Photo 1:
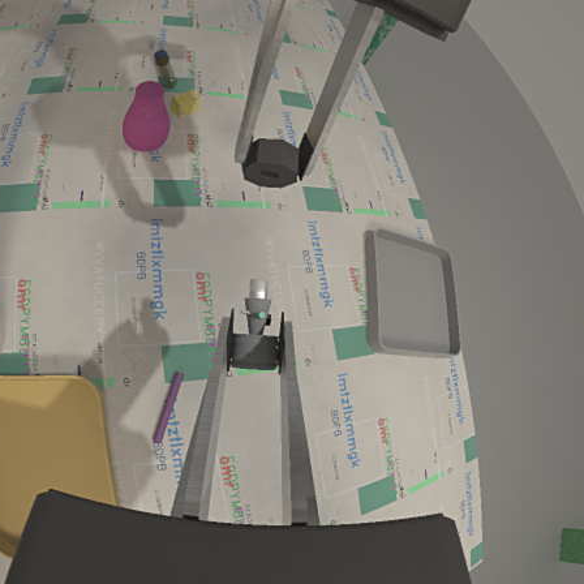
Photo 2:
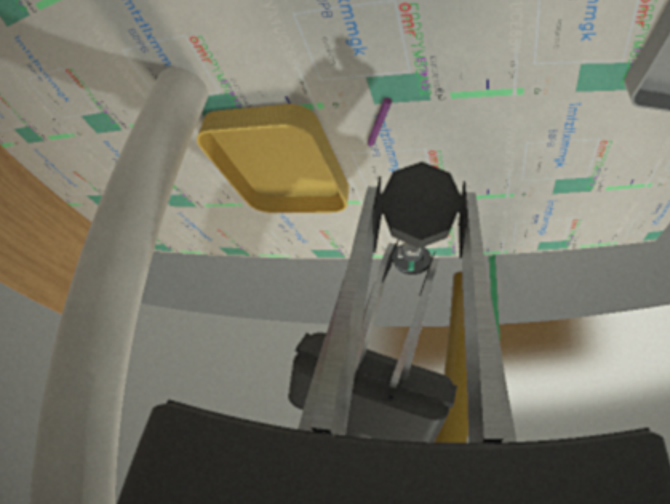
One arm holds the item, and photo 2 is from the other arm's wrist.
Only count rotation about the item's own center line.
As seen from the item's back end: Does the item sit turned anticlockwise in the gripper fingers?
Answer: no
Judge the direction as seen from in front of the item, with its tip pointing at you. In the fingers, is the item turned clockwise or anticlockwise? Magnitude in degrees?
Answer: anticlockwise, 13.9°
